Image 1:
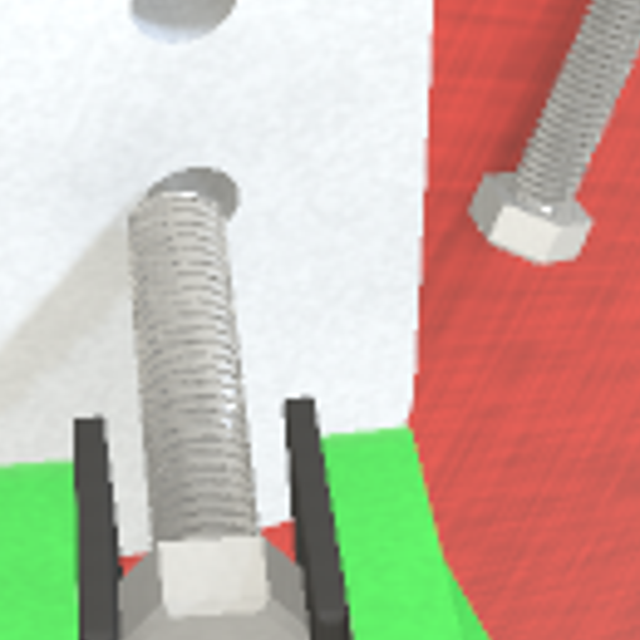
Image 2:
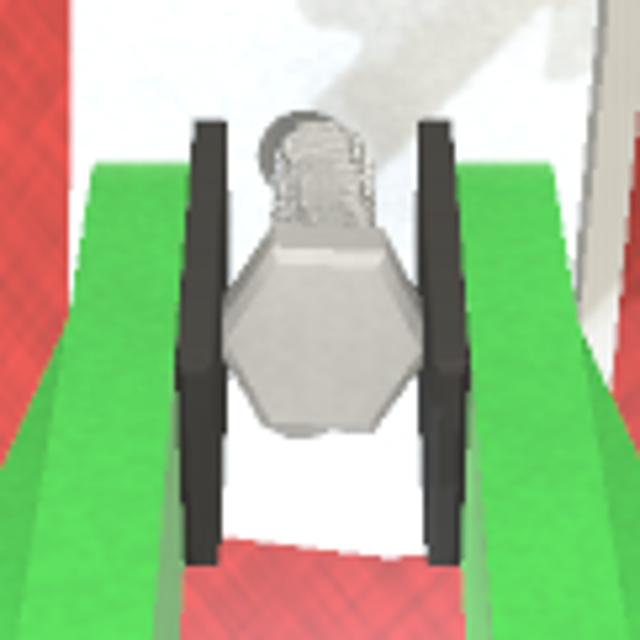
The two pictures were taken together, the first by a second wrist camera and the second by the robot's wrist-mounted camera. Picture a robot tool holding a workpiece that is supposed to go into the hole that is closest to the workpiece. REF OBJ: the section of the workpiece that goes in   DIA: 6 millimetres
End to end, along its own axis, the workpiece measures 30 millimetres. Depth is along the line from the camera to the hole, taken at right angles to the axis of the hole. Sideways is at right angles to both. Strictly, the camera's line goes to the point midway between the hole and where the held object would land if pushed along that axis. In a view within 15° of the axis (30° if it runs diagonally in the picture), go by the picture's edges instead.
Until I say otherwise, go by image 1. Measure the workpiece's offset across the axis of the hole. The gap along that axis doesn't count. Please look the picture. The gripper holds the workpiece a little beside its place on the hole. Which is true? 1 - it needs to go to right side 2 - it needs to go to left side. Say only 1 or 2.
1

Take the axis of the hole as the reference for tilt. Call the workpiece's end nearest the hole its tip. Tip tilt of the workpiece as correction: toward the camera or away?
As correction, the tip should be tilted 4° away from the camera.

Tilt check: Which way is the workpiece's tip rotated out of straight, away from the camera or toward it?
The tip is rotated 4° toward the camera.

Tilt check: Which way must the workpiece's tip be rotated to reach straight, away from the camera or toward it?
The tip must be rotated 4° away from the camera.

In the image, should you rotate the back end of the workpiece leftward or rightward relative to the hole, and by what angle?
Rightward, 10°
